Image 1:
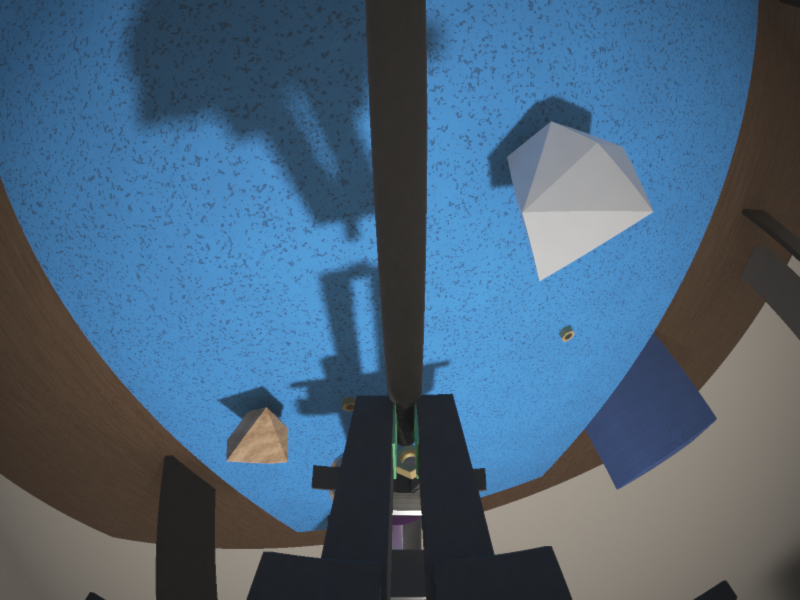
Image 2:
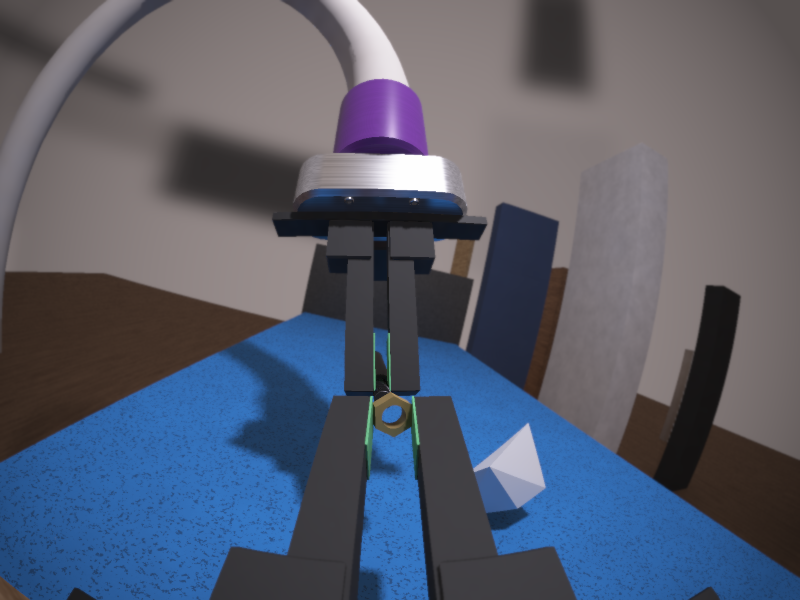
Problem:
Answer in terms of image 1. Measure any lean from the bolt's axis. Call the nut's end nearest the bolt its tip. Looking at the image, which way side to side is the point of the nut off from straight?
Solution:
Left
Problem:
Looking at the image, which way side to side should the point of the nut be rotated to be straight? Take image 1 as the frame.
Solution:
Right
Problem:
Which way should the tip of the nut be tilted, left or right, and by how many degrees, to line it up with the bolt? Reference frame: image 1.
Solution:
Right, 7 degrees
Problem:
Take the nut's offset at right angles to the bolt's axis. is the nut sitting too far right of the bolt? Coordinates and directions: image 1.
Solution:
yes
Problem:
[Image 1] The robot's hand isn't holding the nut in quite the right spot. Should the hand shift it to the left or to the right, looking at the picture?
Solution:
It should shift it to the left.
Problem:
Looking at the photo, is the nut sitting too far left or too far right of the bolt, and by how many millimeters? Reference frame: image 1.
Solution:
Too far right, 2 mm
